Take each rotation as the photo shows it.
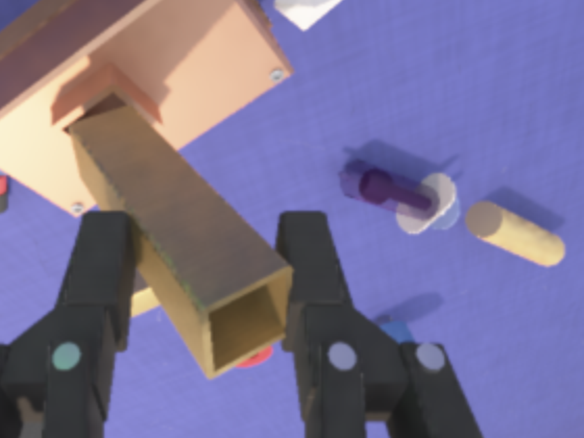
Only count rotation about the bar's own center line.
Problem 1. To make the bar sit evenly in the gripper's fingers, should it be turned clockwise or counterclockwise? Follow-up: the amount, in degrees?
5 degrees clockwise
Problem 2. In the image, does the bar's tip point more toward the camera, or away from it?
Away
